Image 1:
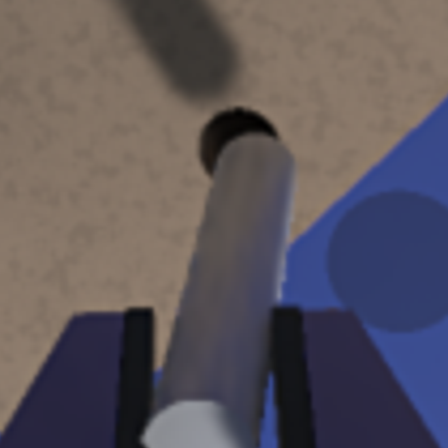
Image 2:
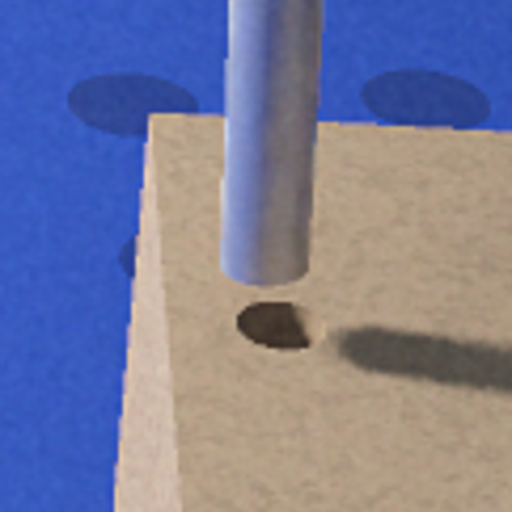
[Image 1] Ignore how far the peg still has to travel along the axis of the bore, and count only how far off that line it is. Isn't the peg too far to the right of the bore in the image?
Yes
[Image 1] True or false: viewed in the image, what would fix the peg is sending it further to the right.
False
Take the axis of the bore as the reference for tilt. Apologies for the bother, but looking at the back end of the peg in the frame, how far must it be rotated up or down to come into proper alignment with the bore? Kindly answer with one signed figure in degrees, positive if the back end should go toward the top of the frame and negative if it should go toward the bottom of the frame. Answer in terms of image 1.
+4°
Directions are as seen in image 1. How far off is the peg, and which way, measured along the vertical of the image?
1 mm toward the bottom
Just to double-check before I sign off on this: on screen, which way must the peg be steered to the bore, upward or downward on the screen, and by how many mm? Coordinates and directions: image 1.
Upward, 1 mm
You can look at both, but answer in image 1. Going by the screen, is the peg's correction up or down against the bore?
The correction is up on the screen.
